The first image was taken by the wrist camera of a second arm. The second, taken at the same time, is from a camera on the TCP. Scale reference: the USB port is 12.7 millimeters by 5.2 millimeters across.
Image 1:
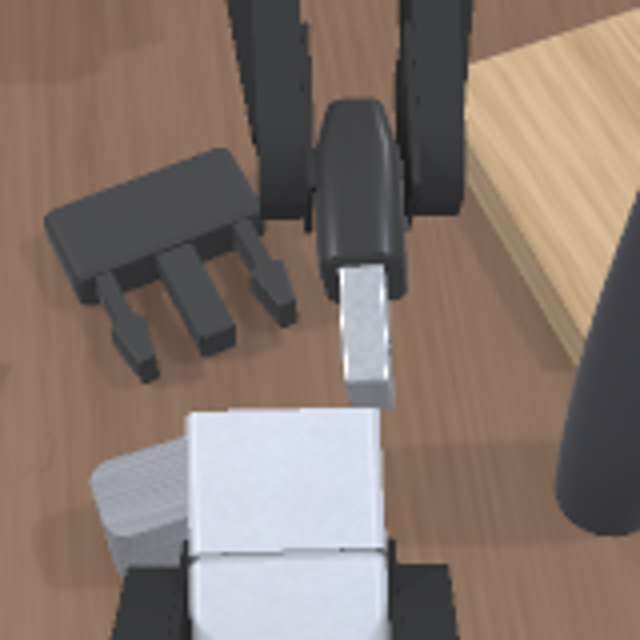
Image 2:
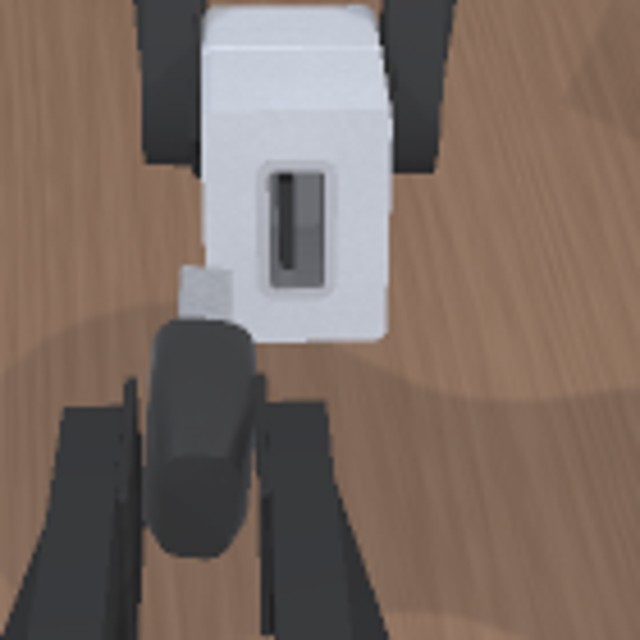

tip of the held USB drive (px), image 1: (370, 396)
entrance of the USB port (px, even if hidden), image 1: (283, 448)
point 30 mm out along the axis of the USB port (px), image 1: (272, 164)
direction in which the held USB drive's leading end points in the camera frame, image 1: [0.05, 0.99, -0.15]
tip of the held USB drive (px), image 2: (201, 323)
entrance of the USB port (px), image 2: (296, 231)
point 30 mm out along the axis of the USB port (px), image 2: (308, 417)
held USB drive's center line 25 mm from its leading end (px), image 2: (198, 472)
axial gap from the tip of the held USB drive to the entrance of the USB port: 6.9 mm
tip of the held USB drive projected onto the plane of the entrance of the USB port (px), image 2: (201, 284)
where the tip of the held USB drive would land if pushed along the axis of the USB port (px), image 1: (373, 462)
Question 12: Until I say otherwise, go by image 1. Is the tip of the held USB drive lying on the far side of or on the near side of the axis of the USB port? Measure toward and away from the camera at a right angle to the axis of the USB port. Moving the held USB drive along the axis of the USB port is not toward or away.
far side
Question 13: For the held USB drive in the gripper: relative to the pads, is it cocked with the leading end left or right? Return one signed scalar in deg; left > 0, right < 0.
0
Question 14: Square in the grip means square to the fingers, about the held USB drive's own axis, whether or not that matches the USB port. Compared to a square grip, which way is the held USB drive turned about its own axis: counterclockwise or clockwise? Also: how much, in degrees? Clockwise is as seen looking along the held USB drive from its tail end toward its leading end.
clockwise, 7°
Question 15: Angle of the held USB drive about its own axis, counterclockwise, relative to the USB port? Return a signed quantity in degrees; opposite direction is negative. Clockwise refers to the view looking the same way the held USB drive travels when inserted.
-7
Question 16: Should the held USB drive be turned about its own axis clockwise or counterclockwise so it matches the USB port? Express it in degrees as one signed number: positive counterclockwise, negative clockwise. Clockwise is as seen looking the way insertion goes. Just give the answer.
7
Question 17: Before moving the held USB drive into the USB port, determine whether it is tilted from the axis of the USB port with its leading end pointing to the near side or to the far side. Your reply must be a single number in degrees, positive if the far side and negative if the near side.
4
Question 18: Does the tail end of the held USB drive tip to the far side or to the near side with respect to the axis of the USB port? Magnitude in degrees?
near side, 4°
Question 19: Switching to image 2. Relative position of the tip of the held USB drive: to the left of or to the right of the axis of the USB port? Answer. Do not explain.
left
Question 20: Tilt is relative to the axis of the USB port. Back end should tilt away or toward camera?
away
